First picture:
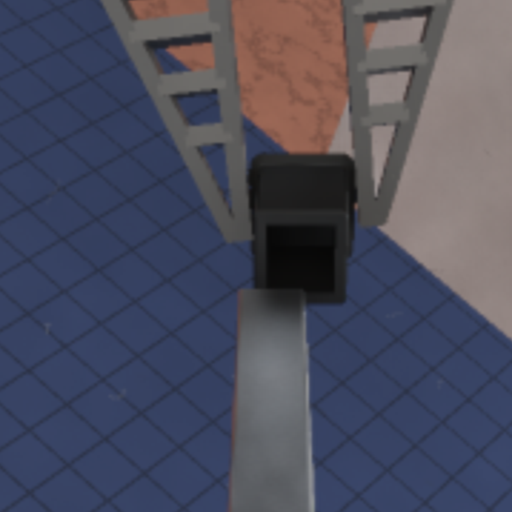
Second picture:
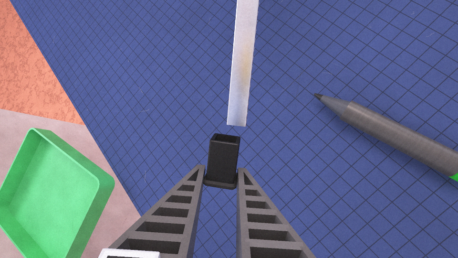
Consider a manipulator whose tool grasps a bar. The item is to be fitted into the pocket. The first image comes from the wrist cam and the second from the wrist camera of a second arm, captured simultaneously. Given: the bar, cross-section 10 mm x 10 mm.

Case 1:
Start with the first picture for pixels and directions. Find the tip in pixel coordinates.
x=271, y=320
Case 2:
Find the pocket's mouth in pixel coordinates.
x=300, y=259
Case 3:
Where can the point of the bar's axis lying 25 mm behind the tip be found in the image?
x=271, y=393
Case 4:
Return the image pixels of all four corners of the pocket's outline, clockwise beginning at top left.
x=265, y=224, x=336, y=224, x=334, y=293, x=266, y=292
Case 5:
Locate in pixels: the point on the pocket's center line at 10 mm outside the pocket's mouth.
x=299, y=284
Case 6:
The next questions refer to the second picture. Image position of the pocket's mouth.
x=225, y=138
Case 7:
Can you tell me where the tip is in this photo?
x=236, y=123
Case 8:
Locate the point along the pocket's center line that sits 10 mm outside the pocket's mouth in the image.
x=228, y=119
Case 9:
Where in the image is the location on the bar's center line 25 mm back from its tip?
x=241, y=75
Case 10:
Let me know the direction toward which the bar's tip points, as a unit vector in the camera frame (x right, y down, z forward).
[-0.08, 0.96, 0.25]
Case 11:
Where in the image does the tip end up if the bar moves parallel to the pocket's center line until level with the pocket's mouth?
x=235, y=135
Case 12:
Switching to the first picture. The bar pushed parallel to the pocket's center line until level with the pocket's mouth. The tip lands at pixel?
x=272, y=302
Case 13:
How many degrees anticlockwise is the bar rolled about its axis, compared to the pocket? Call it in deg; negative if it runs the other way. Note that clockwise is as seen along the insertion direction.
0
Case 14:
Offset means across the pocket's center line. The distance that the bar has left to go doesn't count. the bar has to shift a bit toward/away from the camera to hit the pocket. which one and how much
toward, 7 mm
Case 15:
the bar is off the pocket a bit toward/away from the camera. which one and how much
away, 7 mm
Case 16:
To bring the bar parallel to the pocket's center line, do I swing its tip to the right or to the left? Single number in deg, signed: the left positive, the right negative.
-2
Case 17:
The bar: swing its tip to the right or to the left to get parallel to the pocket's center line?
right
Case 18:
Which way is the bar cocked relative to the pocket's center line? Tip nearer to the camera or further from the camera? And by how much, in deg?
1° further
